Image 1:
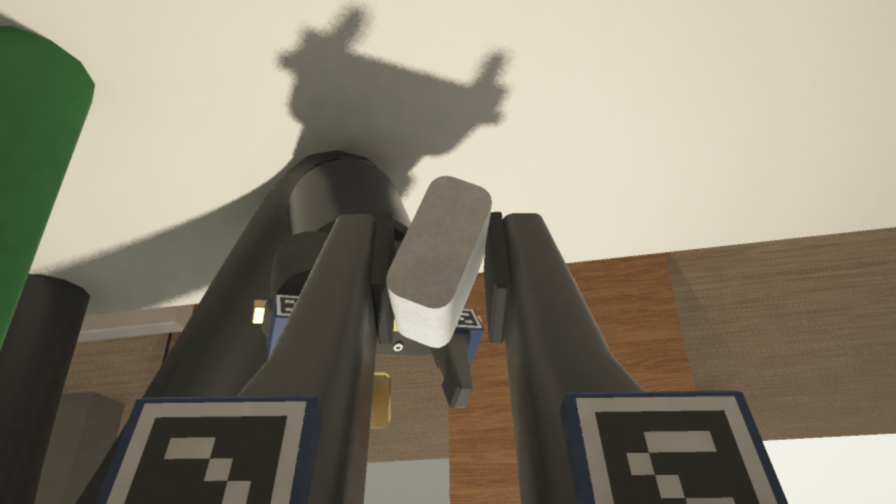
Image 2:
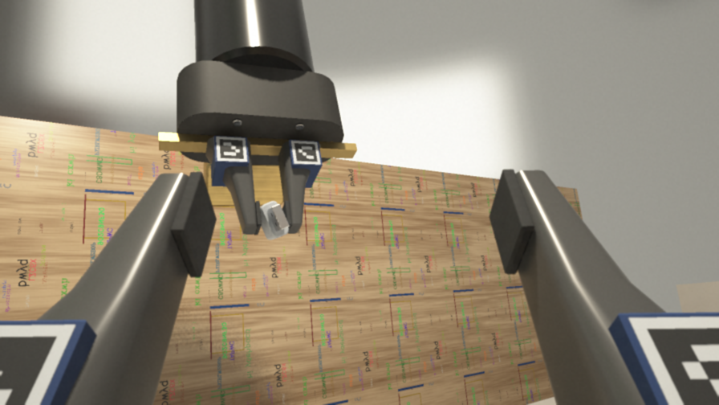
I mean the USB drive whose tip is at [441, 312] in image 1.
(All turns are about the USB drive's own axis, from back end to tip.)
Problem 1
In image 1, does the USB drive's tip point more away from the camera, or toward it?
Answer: Away

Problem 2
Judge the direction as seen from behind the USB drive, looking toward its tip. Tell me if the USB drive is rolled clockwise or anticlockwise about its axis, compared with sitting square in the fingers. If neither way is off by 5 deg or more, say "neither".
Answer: Clockwise

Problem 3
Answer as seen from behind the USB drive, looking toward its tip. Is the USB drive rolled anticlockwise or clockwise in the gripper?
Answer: Clockwise
